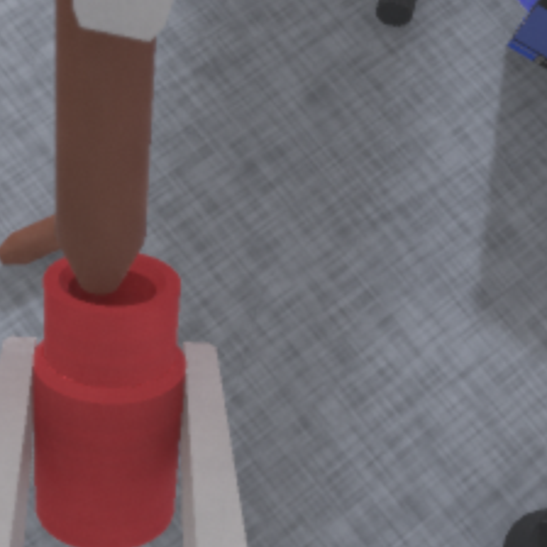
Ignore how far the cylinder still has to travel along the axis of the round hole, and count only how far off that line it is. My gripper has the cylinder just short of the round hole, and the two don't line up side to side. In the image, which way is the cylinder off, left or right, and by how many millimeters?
Left, 1.5 mm
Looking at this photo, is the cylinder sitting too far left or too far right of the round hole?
It's sitting too far left.
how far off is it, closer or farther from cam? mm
closer, 1.7 mm
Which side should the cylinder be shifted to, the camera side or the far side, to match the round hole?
The far side, 1.7 mm.
